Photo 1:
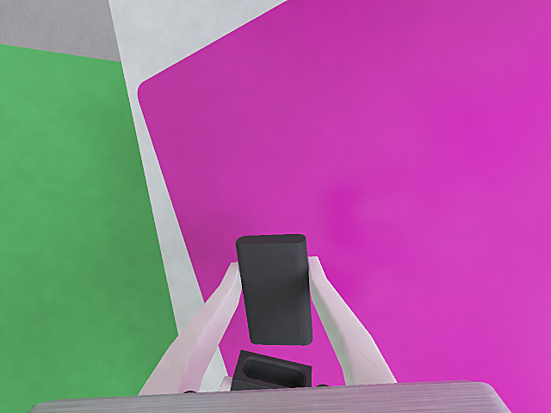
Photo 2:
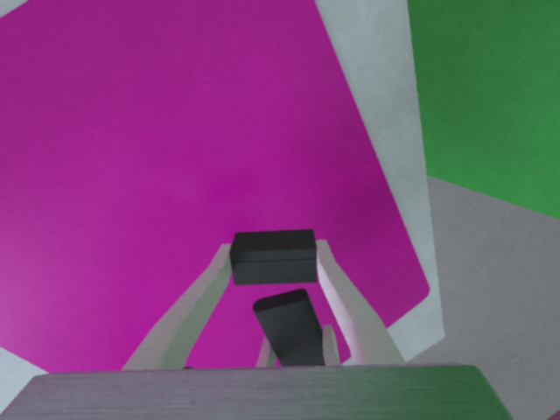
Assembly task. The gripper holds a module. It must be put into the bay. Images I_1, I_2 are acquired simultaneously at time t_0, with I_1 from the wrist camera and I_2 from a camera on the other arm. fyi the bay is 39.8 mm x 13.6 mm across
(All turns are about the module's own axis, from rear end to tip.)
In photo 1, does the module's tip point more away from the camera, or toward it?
away

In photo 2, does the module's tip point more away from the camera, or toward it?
toward
